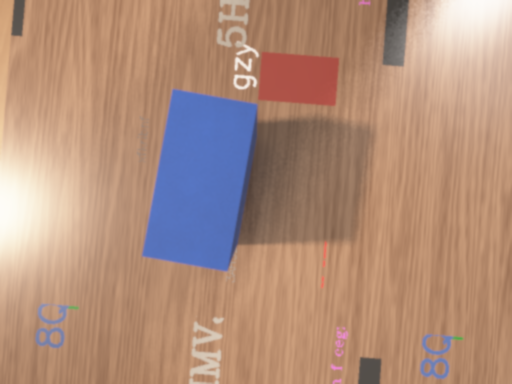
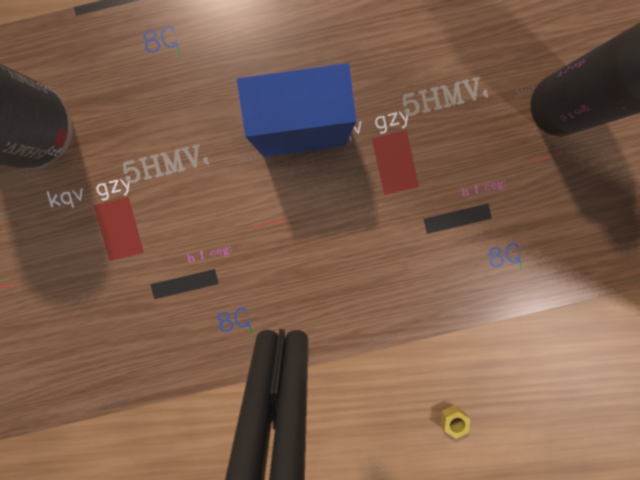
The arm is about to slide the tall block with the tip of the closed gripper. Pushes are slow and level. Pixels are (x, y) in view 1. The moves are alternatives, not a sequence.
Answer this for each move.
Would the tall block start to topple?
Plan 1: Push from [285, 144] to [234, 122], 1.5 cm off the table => No.
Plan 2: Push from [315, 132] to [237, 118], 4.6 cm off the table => No.
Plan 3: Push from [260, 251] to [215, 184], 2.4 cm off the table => No.
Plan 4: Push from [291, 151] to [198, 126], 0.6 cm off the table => No.
